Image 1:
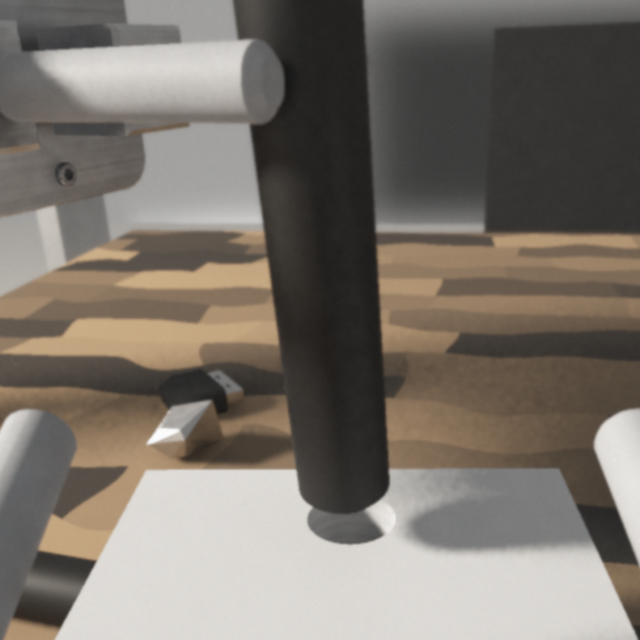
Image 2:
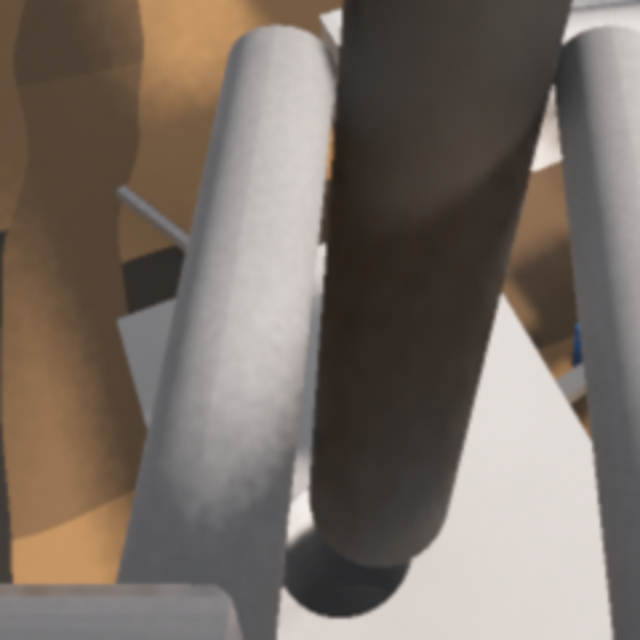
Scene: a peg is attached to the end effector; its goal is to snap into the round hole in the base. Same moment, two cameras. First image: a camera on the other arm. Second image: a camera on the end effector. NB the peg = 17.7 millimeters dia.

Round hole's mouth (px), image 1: (351, 517)
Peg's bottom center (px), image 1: (344, 491)
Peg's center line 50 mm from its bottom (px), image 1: (321, 242)
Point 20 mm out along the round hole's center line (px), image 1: (348, 431)
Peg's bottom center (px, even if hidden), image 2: (378, 501)
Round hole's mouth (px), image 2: (344, 544)
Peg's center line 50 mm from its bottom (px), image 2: (416, 257)
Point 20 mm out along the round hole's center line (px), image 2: (334, 469)
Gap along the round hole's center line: 9.4 mm
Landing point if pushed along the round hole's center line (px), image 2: (380, 535)
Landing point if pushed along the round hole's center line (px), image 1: (346, 531)
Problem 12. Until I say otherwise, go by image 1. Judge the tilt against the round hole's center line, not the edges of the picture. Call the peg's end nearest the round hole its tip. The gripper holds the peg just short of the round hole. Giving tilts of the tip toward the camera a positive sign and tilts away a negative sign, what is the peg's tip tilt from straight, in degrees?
-6°
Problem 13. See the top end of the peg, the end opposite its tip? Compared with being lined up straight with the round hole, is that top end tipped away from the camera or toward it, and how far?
Toward the camera, 6 degrees.
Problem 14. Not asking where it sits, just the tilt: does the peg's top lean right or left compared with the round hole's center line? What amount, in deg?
Left, 3°
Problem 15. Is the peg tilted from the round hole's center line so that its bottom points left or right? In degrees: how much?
Right, 3°
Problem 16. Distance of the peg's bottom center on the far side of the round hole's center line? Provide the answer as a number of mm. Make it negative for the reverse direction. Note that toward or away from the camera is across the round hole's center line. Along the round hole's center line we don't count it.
-4.7
